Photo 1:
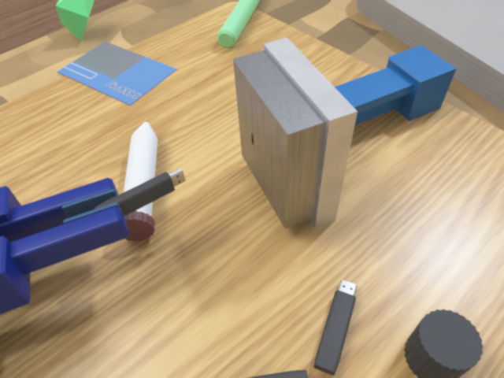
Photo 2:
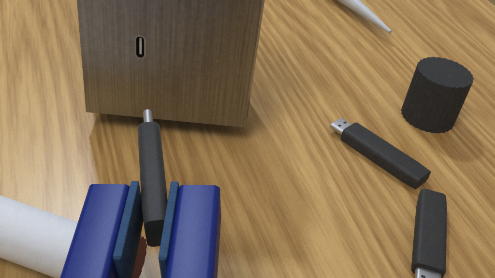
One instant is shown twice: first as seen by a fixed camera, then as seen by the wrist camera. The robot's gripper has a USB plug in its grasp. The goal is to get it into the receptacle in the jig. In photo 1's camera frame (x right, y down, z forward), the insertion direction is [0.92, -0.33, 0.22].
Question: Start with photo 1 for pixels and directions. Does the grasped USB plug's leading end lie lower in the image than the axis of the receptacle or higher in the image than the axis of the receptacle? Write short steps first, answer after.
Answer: Tip at (183, 174), receptacle at (252, 139)
Gap along the axis ≈ 41.5 mm
Pushed straight in, it lands at (259, 149)
Its miss has a component of 11.3 px toward the bottom of the picture
Scale that way ≈ 1.9 px/mm
Offset = 11.3 / 1.9 = 5.9 mm
Answer: lower

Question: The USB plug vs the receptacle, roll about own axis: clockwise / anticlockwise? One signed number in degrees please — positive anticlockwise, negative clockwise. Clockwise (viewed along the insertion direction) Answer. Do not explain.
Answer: 6

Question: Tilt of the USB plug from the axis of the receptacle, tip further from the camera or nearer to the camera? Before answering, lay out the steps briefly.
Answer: If it were straight, the USB plug would be seen about 86° from end-on
It's seen about 78° from end-on
Its tail end leans 86 - 78 = 8° nearer to the camera, so its tip points further from the camera
Answer: further

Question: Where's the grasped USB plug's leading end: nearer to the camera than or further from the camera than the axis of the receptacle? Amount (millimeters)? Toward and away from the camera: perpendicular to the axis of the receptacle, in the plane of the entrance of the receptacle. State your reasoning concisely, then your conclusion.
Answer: Photo 1: tip at (183, 174), receptacle at (252, 139)
Photo 2: tip at (148, 120), receptacle at (140, 47)
Let g be the gap along the axis, d the offset away from photo 1's camera, and s the offset downward in photo 1
s ≈ 6.0 mm
In photo 1 it looks 38.3 mm out along the axis: 0.97 g + 0.26 d = 38.3
In photo 2 it looks 19.6 mm out along the axis: 0.53 g + 0.74 d + 0.42 s = 19.6
Solving: g = 41.2 mm, d = -6.4 mm
Answer: nearer, 6.4 mm
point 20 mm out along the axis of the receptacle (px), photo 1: (217, 150)
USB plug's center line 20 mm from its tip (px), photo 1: (146, 193)
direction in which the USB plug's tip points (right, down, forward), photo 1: [0.83, -0.46, 0.33]
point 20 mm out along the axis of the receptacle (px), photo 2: (130, 78)
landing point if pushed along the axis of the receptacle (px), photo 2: (165, 48)

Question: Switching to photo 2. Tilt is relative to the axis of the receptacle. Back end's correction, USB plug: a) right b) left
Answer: b

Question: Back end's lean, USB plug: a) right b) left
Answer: a
